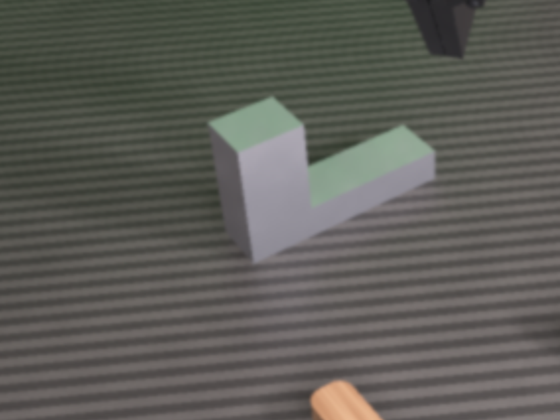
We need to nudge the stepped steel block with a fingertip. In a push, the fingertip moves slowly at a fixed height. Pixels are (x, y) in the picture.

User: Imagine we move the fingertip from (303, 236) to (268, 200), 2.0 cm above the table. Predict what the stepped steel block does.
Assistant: It slides, and turns clockwise by about 25° (seen from above).
